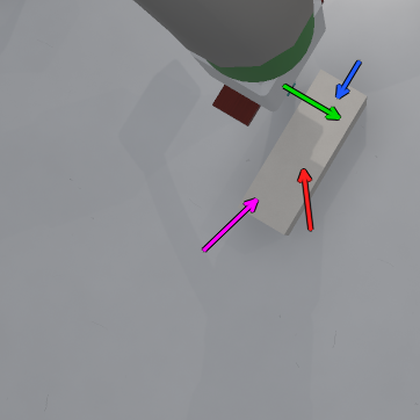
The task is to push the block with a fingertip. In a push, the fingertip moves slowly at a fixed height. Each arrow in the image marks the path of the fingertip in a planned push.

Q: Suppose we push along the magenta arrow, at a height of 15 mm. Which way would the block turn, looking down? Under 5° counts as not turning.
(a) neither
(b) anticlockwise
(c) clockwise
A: a
